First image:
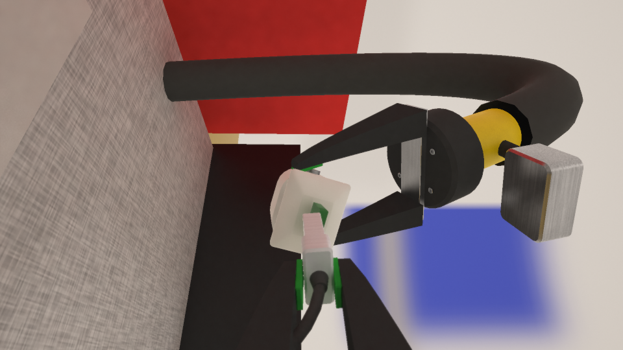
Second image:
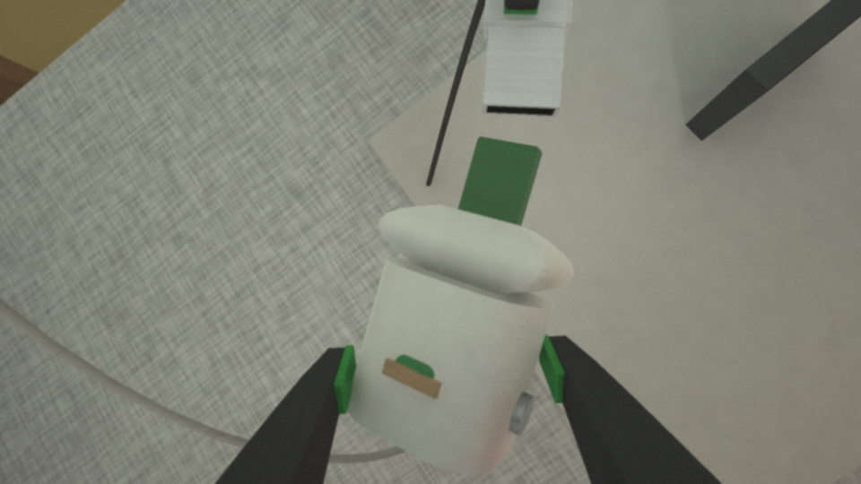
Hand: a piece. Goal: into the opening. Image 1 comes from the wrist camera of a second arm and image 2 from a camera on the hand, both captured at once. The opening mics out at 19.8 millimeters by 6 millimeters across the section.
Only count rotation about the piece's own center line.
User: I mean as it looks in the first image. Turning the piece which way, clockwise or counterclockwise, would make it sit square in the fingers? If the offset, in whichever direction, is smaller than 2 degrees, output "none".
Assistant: Counterclockwise
